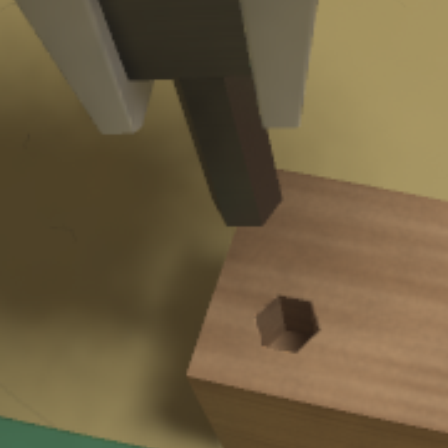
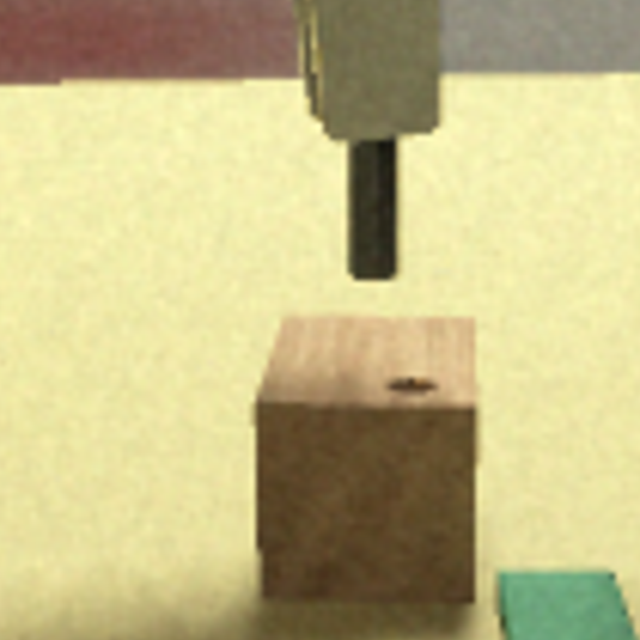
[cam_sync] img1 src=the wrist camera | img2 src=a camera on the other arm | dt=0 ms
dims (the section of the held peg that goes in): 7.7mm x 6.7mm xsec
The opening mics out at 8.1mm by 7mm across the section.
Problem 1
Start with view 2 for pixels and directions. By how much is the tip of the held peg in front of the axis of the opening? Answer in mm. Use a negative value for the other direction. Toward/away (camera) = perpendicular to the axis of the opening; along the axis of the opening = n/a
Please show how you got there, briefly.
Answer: View 2: tip at [372, 274], opening at [411, 385]
View 1: tip at [247, 200], opening at [286, 322]
Let g be the gap along the axis, d the offset away from view 2's camera, and s the offset to the right in view 2
s ≈ -5.6 mm
In view 2 it looks 15.3 mm out along the axis: 0.96 g + 0.28 d = 15.3
In view 1 it looks -1.8 mm across the axis (right is positive): 0.92 d - 0.4 s = -1.8
Solving: g = 17.2 mm, d = -4.4 mm
Answer: +4.4
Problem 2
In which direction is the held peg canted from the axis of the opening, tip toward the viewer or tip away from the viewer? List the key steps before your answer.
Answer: If it were straight, the held peg would be seen about 77° from end-on
It's seen about 75° from end-on
Its top leans 77 - 75 = 2° toward the viewer, so its tip points away from the viewer
Answer: away
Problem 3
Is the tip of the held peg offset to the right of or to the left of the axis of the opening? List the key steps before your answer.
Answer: Tip at [372, 274], opening at [411, 385]
Gap along the axis ≈ 17.2 mm
Pushed straight in, it lands at [372, 393]
Its miss has a component of 39.2 px to the left
Scale that way ≈ 6.99 px/mm
Offset = 39.2 / 6.99 = 5.6 mm
Answer: left
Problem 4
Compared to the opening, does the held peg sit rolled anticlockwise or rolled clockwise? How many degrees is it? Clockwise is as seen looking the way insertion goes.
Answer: 12° anticlockwise
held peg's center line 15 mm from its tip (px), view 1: [223, 112]
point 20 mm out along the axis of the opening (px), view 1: [270, 237]
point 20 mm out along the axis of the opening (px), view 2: [412, 248]
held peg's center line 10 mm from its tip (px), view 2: [373, 203]
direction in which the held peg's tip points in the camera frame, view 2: [-0.04, 0.92, 0.40]
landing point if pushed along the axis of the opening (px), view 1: [263, 276]
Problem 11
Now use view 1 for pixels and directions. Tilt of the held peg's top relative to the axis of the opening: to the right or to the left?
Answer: left
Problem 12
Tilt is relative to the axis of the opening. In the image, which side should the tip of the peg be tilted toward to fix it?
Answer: Left
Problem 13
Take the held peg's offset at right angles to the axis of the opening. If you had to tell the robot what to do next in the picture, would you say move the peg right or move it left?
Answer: I'd say move it right.
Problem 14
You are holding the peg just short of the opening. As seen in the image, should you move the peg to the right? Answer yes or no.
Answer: Yes
